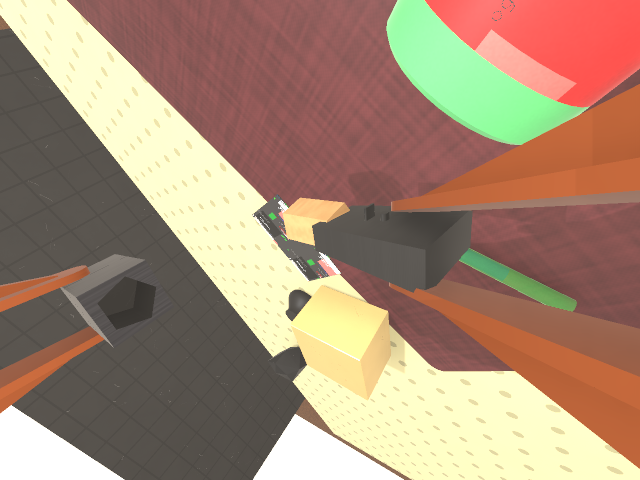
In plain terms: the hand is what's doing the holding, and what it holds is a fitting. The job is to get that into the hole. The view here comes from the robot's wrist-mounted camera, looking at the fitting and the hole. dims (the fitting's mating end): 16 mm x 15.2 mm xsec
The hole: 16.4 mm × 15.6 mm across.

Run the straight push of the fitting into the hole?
No. Swing the fitting's back end 8° toward the top of the picture, pivoting on its tip. Roll it 6° counterclockwise, as seen from its back end. Shift the fitting 0.0348 m toward the bottom of the picture and 0.0434 m to the near side. Then push it straight in.

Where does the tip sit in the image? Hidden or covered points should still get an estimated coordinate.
(297, 219)

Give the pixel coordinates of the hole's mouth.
(130, 302)

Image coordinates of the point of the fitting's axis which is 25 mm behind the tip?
(350, 229)

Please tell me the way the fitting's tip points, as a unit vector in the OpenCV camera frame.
[-0.73, -0.17, 0.66]

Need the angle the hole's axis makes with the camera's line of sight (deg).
20

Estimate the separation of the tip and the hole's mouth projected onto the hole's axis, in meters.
0.0254

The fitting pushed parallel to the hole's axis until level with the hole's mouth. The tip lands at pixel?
(256, 221)

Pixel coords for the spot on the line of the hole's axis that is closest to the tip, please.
(162, 318)
